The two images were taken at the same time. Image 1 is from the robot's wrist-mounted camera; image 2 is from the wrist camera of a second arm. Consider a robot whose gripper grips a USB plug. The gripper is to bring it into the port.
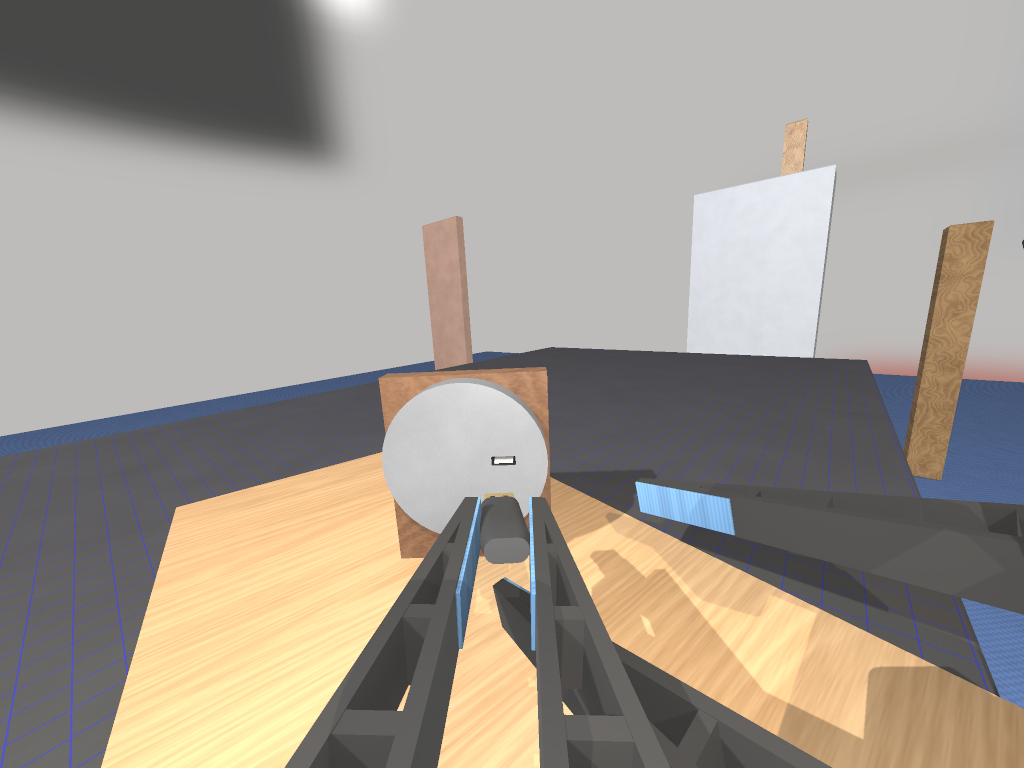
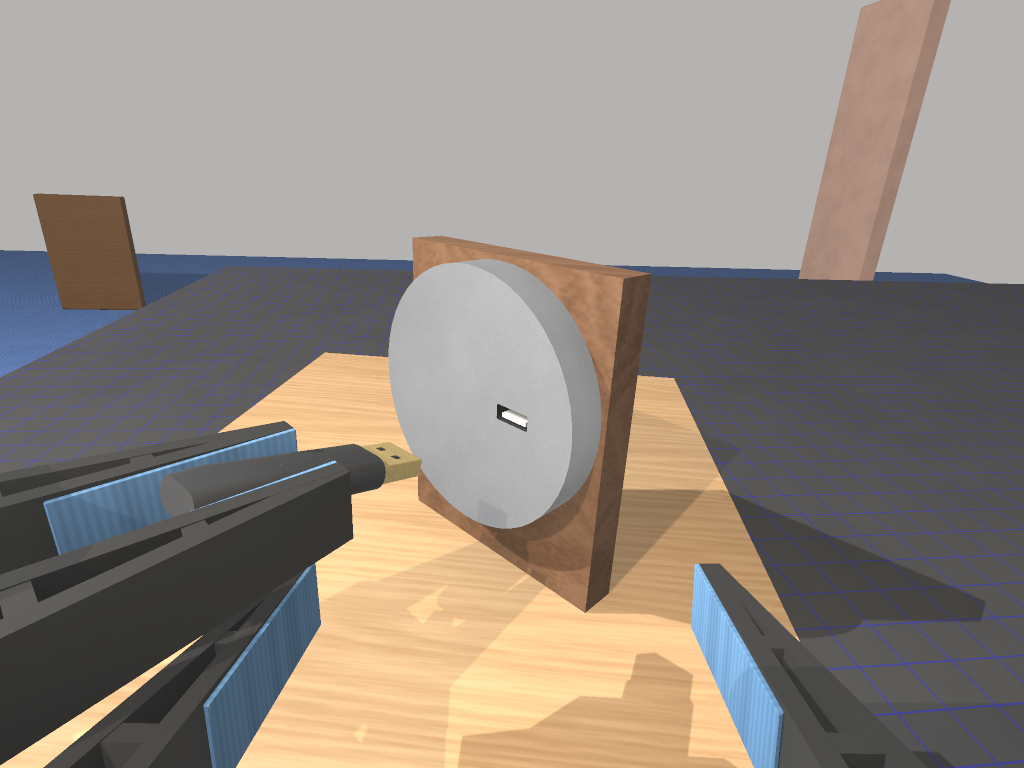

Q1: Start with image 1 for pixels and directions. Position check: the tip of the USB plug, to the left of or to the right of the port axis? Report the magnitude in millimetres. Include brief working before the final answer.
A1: Tip at (498, 498), port at (503, 460)
Gap along the axis ≈ 37.9 mm
Pushed straight in, it lands at (503, 460)
Its miss has a component of 0.1 px to the left
Scale that way ≈ 1.96 px/mm
Offset = 0.1 / 1.96 = 0.1 mm
Final answer: 0.1 mm left
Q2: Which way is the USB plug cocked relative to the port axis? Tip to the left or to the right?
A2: left
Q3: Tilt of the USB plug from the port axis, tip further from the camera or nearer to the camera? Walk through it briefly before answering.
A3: Tip at (498, 498)
50 mm back along its center line: (506, 546)
If it were straight, that would be at (486, 590)
The difference has a component of 41.5 px nearer to the camera
At about 3.17 px/mm, that's 41.5 / 3.17 = 13.1 mm
Its back end leans asin(13.1 / 50) = 15° that way, so its tip points further from the camera
Final answer: further
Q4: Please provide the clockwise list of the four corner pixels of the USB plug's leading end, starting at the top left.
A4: (483, 493), (513, 492), (513, 503), (483, 504)
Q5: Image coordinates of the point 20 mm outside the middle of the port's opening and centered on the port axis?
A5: (501, 478)
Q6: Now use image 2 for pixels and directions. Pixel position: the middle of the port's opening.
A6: (511, 417)
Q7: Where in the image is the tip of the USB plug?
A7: (404, 458)
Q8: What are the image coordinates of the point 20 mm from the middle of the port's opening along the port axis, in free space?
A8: (459, 437)
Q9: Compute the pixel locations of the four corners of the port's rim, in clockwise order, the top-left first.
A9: (497, 403), (527, 416), (526, 432), (496, 418)
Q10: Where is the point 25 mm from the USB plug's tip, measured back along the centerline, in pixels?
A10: (317, 474)
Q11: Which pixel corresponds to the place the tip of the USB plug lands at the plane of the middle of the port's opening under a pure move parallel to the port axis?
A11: (511, 417)
